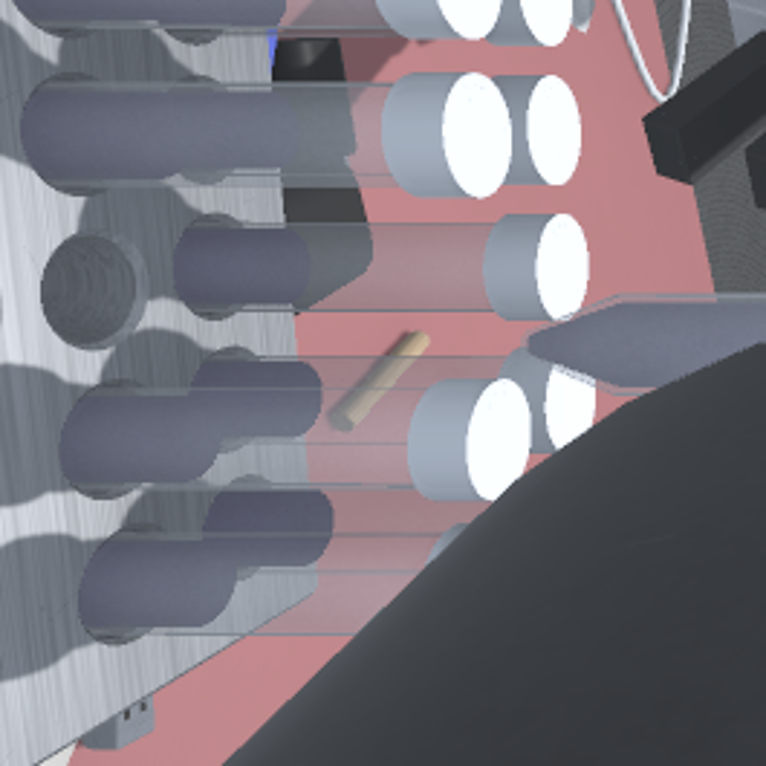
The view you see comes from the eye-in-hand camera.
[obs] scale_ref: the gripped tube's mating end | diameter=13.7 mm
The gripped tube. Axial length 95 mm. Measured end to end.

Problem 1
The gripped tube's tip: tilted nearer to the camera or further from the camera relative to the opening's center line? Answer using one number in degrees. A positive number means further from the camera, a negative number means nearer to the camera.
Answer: 0
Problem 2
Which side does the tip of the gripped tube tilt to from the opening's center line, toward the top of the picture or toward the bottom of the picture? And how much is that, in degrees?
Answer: 0 degrees
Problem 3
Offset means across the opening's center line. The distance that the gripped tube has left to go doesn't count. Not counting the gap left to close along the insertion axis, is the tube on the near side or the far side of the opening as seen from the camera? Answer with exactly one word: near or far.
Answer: far
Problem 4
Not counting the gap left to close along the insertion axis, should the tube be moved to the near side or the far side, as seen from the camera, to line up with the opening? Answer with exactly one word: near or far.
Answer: near
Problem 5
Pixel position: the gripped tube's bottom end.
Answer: (526, 344)
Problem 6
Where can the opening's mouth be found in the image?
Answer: (97, 289)
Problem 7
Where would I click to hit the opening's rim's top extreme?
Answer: (100, 235)
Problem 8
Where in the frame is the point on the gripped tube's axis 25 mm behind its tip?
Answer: (710, 344)
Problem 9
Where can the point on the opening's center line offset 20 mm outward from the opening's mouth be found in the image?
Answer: (246, 289)
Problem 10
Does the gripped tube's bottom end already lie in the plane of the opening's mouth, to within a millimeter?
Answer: No
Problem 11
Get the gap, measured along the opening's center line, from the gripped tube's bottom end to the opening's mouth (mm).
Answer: 57.2 mm
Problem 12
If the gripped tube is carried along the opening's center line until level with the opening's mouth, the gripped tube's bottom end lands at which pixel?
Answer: (105, 343)
